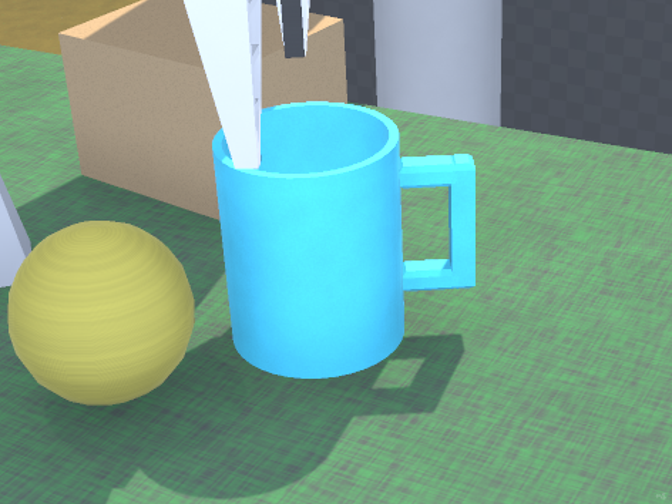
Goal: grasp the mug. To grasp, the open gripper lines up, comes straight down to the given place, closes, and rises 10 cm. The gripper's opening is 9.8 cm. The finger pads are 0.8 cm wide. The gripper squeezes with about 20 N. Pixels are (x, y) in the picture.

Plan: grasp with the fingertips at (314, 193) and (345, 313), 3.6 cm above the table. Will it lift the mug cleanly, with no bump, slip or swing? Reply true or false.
true
